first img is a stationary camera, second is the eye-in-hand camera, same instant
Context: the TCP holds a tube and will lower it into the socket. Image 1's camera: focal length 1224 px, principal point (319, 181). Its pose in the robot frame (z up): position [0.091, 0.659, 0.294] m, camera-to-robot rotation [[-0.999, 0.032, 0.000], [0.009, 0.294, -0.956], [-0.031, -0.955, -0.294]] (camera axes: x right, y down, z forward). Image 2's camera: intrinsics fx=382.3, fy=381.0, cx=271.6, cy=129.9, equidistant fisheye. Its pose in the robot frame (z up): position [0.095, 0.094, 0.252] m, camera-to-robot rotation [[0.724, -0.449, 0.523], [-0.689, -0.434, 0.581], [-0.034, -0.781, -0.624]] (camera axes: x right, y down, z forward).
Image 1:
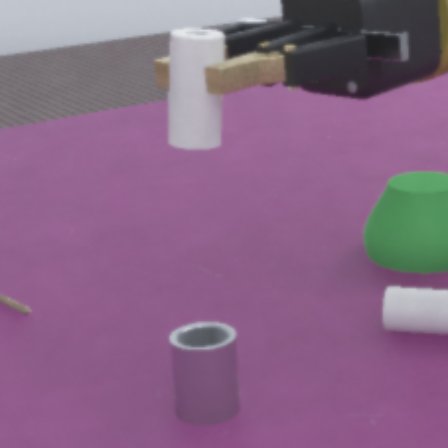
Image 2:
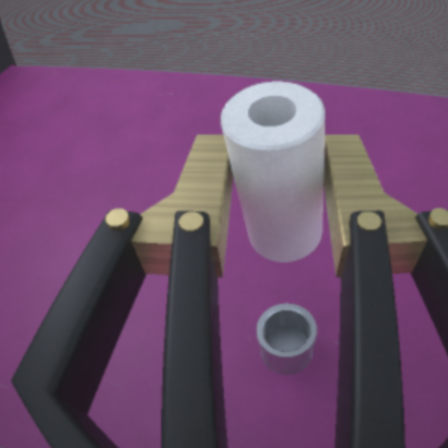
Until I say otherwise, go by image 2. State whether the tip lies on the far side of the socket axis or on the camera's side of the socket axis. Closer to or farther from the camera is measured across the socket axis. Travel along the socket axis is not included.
Camera's side

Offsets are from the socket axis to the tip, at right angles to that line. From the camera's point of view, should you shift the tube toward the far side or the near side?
The far side

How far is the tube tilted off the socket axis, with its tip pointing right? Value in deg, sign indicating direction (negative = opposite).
3

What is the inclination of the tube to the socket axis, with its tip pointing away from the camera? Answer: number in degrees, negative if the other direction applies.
4

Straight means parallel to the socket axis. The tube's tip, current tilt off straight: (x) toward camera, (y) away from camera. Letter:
y
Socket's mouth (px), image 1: (202, 335)
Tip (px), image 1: (194, 142)
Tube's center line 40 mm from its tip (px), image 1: (197, 51)
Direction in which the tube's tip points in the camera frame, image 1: [-0.05, 0.96, 0.28]
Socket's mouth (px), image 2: (286, 329)
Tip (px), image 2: (285, 229)
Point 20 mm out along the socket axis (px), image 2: (286, 314)
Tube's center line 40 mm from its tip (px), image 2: (275, 136)
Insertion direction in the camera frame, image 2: [0.03, 0.78, 0.62]
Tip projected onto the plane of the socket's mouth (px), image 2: (286, 333)
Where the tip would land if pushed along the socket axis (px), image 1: (206, 334)
